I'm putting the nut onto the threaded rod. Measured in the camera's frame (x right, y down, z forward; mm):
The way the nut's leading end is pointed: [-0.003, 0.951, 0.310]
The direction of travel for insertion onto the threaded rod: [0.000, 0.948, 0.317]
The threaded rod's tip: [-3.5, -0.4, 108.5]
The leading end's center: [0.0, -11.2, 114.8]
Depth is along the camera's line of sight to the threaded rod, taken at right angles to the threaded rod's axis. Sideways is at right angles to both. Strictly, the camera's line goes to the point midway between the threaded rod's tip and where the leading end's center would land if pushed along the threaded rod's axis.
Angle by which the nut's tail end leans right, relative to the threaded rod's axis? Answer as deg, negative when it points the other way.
+0.2
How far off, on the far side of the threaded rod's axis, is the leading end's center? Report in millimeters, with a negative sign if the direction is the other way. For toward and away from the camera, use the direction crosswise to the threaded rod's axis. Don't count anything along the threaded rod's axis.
+9.3
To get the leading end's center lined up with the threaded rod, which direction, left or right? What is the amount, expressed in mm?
3.6 mm left
